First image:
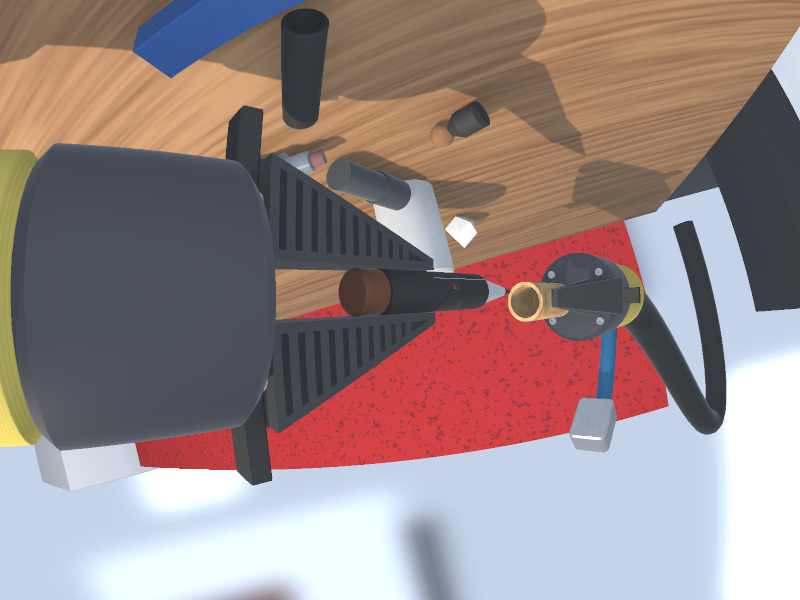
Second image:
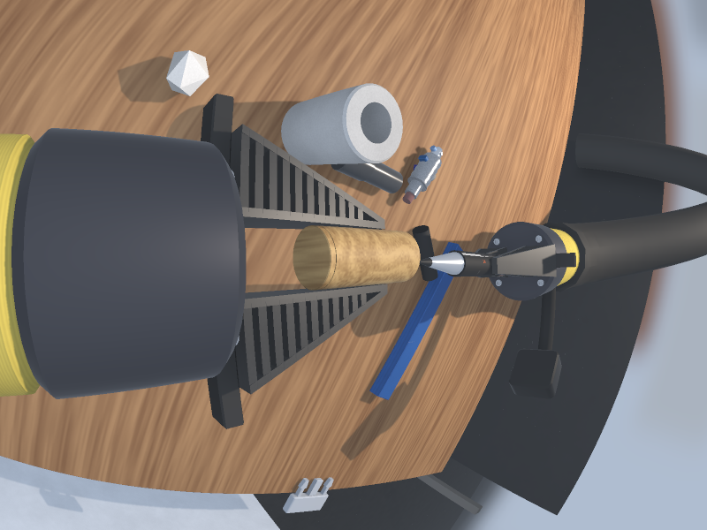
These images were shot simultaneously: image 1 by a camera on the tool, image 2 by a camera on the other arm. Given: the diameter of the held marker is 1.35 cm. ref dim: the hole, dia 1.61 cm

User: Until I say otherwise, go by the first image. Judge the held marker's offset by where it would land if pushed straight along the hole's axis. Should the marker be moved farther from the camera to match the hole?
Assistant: Yes
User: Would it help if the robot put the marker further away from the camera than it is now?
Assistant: Yes
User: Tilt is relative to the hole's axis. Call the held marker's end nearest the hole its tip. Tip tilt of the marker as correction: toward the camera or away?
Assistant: As correction, the tip should be tilted 3° toward the camera.
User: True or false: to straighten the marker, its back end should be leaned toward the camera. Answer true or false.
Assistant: false
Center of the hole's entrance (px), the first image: x=524, y=301
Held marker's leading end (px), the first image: x=509, y=291
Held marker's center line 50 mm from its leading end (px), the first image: x=444, y=291
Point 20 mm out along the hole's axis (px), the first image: x=504, y=302
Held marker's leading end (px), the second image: x=418, y=261
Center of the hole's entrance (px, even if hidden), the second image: x=399, y=256
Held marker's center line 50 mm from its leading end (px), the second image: x=472, y=264
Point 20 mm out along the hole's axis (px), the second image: x=429, y=256
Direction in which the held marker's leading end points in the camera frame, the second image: [-0.73, -0.02, -0.68]
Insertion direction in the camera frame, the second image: [-0.73, 0.03, -0.68]
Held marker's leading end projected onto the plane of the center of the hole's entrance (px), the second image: x=389, y=262
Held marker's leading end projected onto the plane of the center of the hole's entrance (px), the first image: x=528, y=291
